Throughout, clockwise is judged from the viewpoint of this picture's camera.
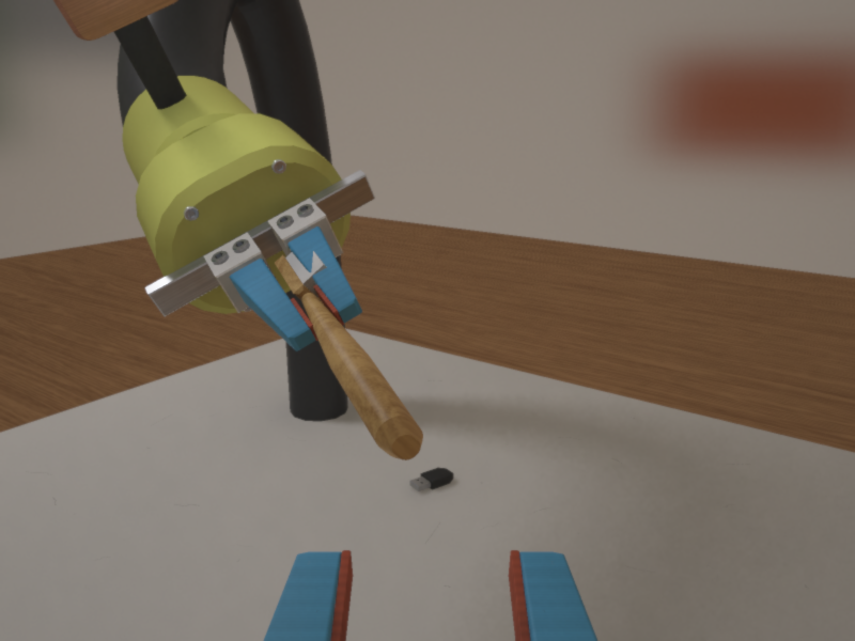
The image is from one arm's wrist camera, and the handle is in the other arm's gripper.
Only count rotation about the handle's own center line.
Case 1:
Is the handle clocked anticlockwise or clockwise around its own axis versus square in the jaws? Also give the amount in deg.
Anticlockwise, 17°
